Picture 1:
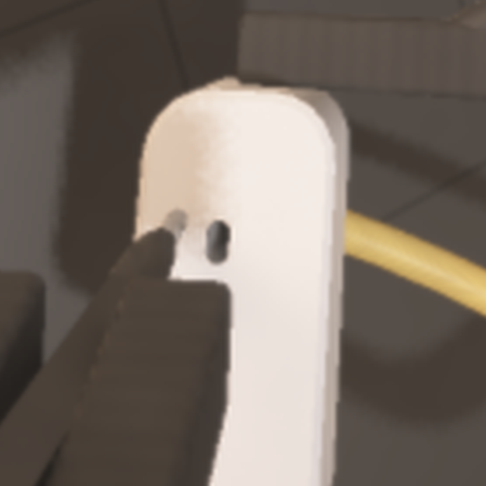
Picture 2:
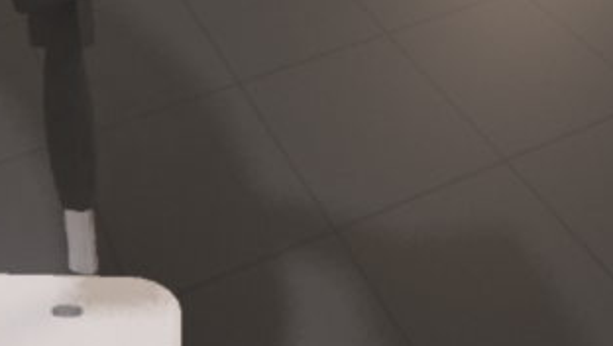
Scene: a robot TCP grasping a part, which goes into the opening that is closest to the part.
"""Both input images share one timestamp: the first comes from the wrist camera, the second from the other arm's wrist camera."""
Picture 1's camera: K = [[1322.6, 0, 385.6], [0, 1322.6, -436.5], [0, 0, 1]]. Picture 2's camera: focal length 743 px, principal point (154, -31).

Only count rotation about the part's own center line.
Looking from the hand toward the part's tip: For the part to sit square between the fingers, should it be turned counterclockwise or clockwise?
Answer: counterclockwise
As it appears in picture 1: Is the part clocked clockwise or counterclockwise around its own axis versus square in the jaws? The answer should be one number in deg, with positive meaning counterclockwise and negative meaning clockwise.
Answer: -25.4
